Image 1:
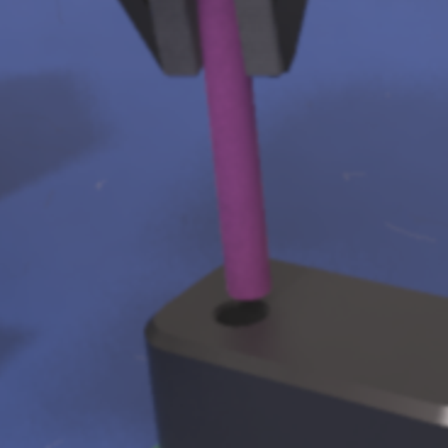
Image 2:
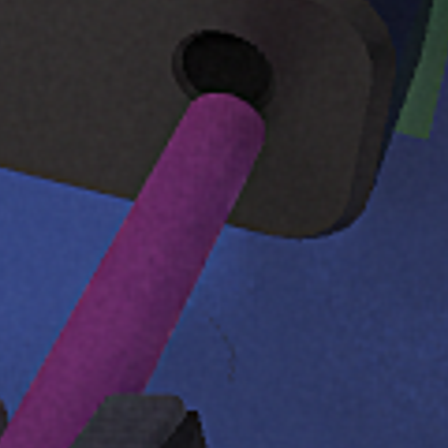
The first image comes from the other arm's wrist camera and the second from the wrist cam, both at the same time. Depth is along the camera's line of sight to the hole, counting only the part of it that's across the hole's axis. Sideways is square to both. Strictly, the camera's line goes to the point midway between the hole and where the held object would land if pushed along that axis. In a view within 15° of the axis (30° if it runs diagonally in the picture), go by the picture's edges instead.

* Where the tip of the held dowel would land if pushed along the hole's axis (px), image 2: [232, 114]
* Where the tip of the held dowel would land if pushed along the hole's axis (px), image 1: [250, 299]
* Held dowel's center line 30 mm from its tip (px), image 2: [83, 397]
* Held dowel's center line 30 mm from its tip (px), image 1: [229, 87]
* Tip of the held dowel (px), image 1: [249, 288]
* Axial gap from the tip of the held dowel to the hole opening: 1.6 mm
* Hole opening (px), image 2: [224, 74]
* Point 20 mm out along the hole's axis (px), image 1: [227, 179]
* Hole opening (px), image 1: [241, 312]

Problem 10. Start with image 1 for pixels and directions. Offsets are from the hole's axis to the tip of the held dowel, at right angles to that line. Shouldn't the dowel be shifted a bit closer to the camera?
Yes
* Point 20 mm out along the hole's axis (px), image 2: [135, 235]
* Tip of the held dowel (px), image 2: [226, 126]

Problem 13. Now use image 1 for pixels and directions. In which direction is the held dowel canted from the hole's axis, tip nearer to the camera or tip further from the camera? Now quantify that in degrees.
0 degrees
